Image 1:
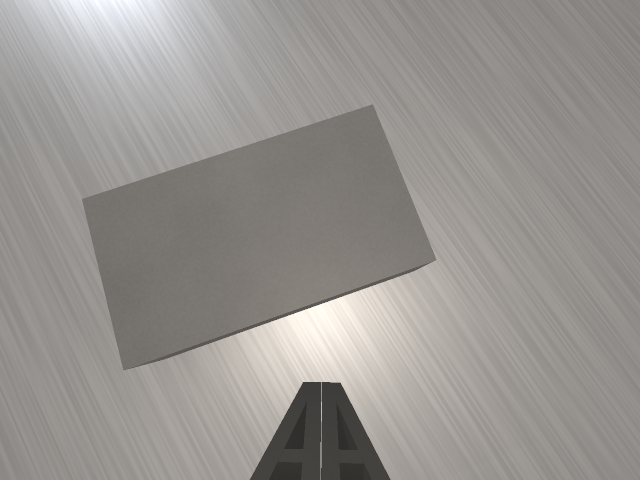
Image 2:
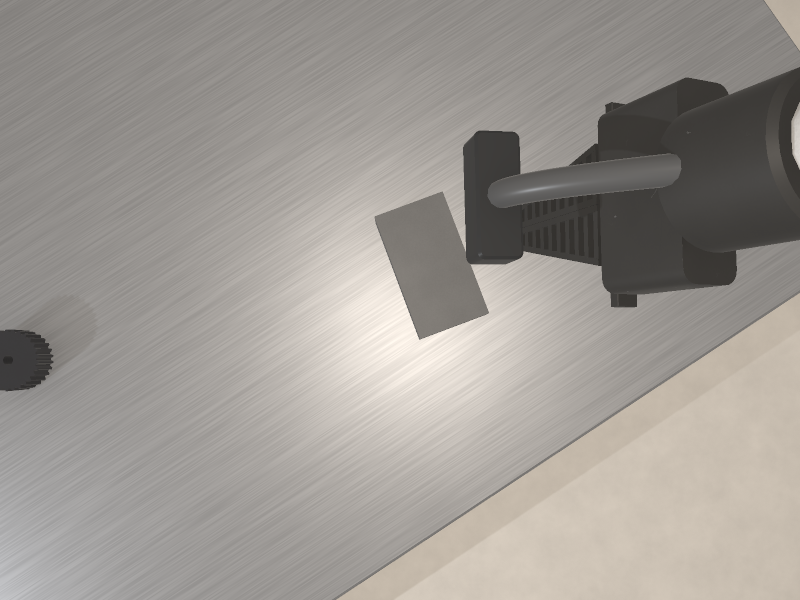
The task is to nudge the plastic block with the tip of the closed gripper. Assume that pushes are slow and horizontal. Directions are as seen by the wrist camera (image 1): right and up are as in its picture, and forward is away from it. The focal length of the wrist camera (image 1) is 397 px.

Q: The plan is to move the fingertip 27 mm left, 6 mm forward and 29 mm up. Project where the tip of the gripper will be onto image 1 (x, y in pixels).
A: [226, 291]

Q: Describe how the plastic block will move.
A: It slides, and turns clockwise by about 20° (seen from above).

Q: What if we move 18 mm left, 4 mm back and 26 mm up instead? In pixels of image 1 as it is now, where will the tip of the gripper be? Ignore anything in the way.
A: [253, 308]

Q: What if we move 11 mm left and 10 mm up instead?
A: [280, 365]

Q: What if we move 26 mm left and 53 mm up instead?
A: [225, 204]

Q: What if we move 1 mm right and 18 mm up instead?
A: [326, 334]
